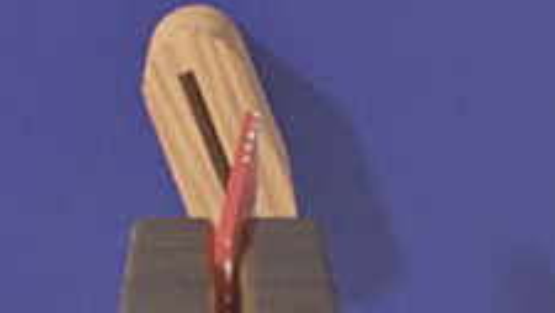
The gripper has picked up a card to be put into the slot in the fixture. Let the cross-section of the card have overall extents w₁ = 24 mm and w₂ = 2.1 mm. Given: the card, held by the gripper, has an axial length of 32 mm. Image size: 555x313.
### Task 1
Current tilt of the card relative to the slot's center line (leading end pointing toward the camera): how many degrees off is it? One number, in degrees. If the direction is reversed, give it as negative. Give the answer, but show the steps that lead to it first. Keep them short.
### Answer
If it were straight, the card would be seen about 29° from end-on
It's seen about 32° from end-on
Its rear end leans 32 - 29 = 3° away from the camera, so its leading end points toward the camera
=> 3
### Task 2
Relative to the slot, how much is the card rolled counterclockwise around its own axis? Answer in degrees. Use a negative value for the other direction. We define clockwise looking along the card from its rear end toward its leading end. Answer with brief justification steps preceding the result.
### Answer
Across its leading end, its midline runs from (245,181) to (258,182)
Matched to the slot, that would run from (245,183) to (257,180)
So it's rolled about 21° clockwise
=> -21
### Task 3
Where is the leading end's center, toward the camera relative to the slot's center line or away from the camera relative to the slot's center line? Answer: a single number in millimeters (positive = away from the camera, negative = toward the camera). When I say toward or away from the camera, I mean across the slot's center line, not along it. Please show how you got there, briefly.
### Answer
Leading end at (251,182), slot at (208,133)
Gap along the axis ≈ 21.3 mm
Pushed straight in, it lands at (246,120)
Its miss has a component of 12.1 px toward the camera
Scale that way ≈ 5.24 px/mm
Offset = 12.1 / 5.24 = 2.3 mm
=> -2.3
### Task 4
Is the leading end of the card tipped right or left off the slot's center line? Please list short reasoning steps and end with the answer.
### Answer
Leading end at (251,182)
20 mm back along its center line: (235,265)
If it were straight, that would be at (258,260)
The difference has a component of 22.5 px left
At about 7.08 px/mm, that's 22.5 / 7.08 = 3.2 mm
Its rear end leans asin(3.2 / 20) = 9° that way, so its leading end points right
=> right
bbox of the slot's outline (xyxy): [176, 68, 240, 198]
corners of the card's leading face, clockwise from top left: (245,110), (258,111), (258,253), (245,251)
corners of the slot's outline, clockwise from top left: (176,75), (192,68), (240,191), (224,198)
